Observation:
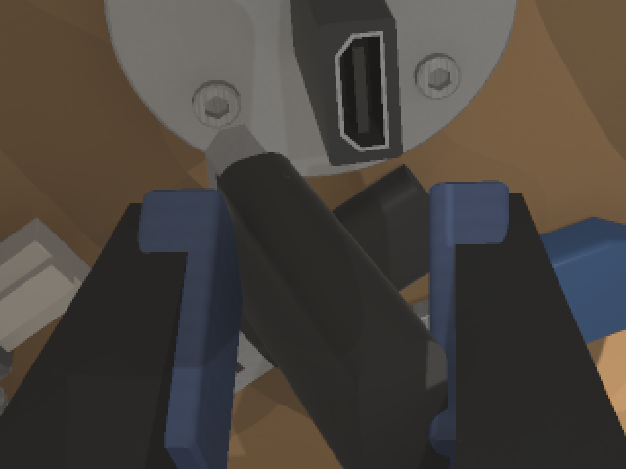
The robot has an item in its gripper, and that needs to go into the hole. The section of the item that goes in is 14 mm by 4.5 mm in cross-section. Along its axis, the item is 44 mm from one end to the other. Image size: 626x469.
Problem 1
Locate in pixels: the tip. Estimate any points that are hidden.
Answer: [229, 185]
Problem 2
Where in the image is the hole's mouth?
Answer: [362, 93]
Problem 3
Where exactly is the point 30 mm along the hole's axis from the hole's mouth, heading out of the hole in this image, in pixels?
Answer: [414, 222]
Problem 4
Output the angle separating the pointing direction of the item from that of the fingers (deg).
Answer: 38
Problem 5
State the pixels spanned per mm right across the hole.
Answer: 8.5
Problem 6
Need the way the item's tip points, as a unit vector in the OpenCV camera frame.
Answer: [-0.48, -0.39, 0.79]
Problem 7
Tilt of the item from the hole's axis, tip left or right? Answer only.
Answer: Left
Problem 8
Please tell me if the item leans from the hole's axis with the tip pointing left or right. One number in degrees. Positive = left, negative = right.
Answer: +14
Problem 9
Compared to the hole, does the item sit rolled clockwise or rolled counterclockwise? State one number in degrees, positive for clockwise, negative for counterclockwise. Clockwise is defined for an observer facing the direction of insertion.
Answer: 0
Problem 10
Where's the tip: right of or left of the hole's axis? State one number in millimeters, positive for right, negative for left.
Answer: -16.9
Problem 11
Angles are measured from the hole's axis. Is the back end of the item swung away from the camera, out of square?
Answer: Yes
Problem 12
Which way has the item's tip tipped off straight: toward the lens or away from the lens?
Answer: Toward the lens, by 3°.
